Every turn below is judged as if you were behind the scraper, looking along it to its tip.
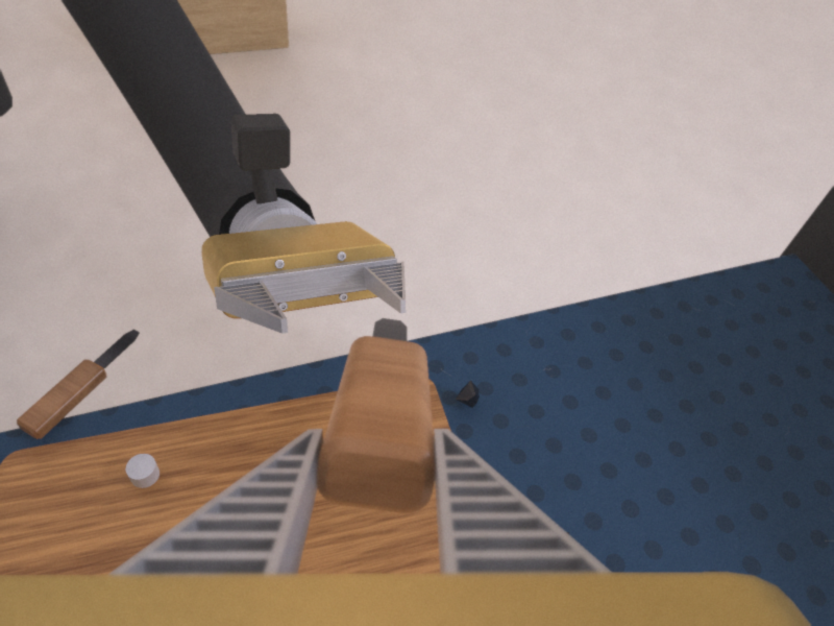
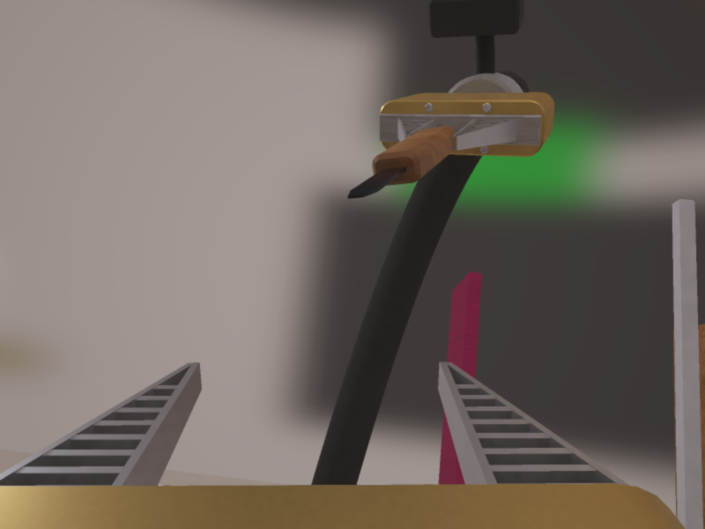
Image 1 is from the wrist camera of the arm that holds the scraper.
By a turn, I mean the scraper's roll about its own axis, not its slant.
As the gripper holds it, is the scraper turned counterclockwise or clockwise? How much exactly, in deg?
Clockwise, 9°
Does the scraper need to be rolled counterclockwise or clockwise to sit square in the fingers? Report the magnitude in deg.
Counterclockwise, 9°
